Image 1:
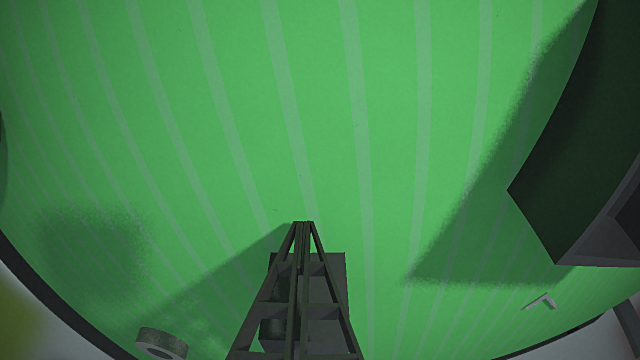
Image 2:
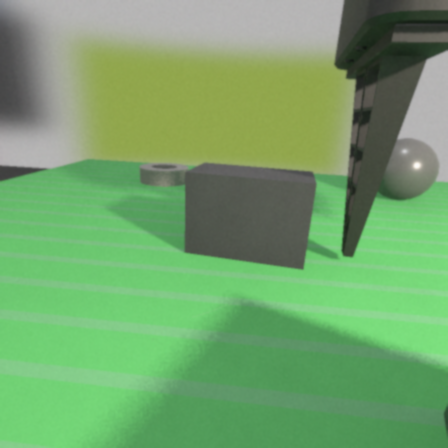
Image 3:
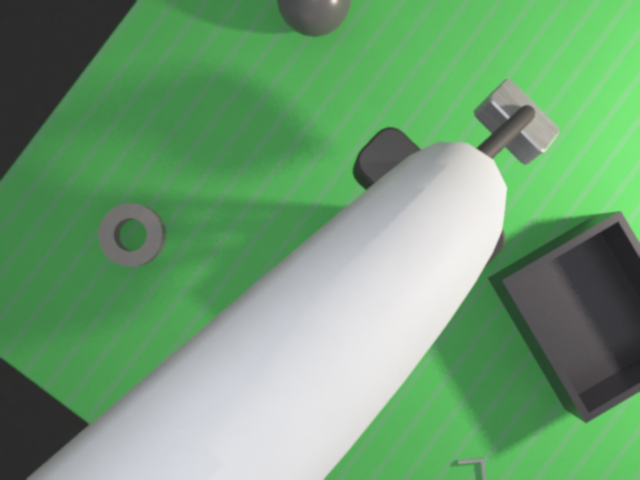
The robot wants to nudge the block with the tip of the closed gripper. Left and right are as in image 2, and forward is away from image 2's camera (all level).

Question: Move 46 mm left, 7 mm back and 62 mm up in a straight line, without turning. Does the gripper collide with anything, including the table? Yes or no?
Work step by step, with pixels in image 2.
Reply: Path of the gripper's tip: (346, 254) to (288, 152)
Height above the table: 5 mm to 67 mm
After 42 mm, a finger hits the block at (315, 180).
Answer: Yes
